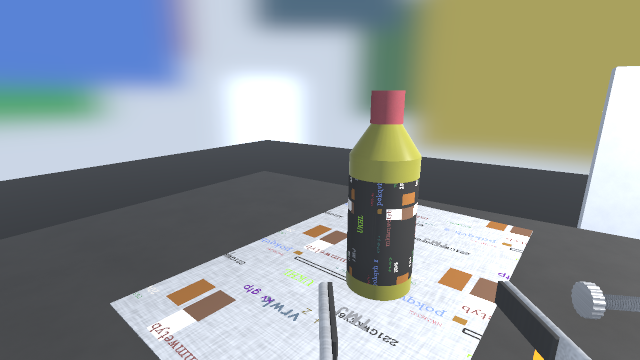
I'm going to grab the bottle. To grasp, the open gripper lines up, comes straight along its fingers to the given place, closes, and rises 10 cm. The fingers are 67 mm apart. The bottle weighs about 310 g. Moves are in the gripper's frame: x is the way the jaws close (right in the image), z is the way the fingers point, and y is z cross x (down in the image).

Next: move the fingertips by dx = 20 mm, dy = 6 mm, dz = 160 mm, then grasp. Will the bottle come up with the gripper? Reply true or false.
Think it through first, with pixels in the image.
Open fingertips: (345, 191) and (420, 191)
Their height above the table: 94 mm
Way in: clear.
The fingers overlap it by 25 mm from their tips.
Width at the pads: 60 mm
Once gripped, the pads press on it about 15° from head-on.
Weight: about 310 g
Center of mass: (381, 210)
The pads can hold that.
Answer: true
